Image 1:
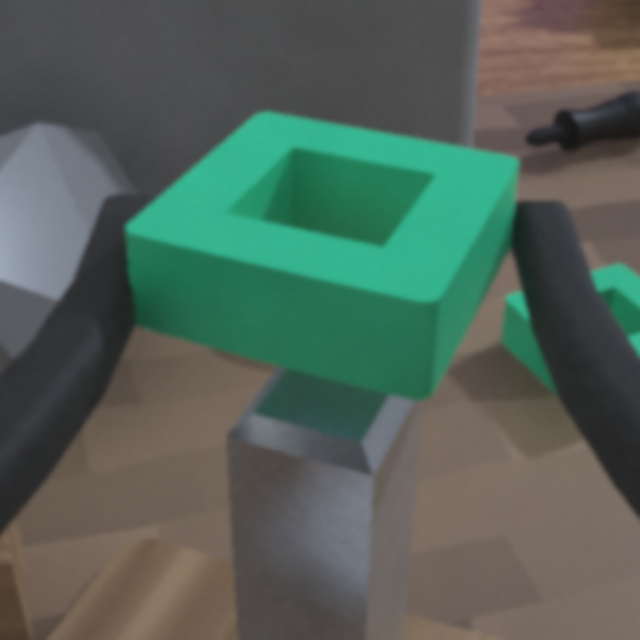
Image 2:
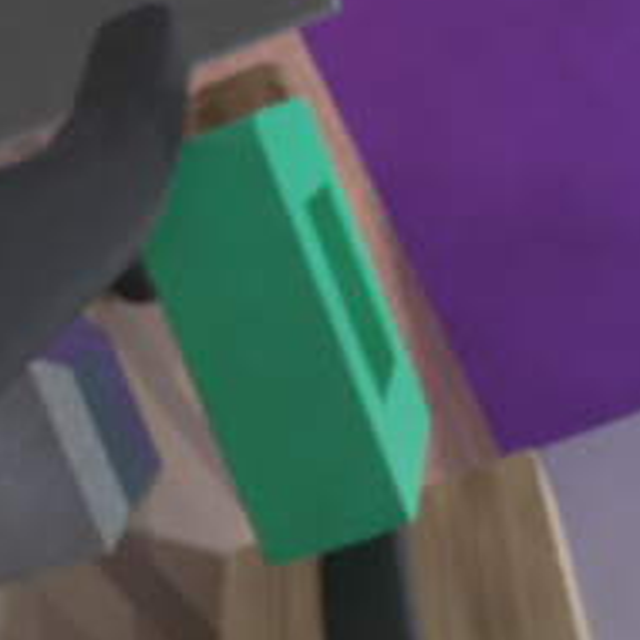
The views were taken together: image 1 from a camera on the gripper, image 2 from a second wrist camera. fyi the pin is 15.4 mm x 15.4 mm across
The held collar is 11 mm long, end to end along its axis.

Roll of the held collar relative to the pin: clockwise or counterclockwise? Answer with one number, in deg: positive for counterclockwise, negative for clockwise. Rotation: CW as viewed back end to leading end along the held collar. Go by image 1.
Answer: -0.6
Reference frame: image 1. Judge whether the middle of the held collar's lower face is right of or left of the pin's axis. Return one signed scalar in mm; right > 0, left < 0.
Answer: 0.3
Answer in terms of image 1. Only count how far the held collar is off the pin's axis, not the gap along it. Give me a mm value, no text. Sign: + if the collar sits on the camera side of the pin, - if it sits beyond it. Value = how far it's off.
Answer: -7.3
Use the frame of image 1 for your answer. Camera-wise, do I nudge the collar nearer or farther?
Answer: nearer
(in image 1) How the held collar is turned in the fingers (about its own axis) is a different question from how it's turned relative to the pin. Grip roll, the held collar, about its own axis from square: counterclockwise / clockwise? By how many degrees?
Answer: 21.6° clockwise
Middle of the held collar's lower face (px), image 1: [332, 285]
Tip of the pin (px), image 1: [328, 395]
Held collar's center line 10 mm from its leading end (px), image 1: [334, 199]
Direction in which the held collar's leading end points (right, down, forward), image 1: [-0.01, 0.92, 0.40]
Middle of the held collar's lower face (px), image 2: [226, 333]
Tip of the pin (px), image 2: [119, 419]
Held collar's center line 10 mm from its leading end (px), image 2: [345, 290]
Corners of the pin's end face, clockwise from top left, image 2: [69, 367], [108, 333], [163, 465], [130, 511]
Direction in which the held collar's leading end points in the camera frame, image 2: [-0.92, 0.36, 0.17]
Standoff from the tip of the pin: 8.5 mm
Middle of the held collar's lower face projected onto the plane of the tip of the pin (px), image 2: [128, 369]
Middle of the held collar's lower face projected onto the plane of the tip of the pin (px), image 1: [331, 353]
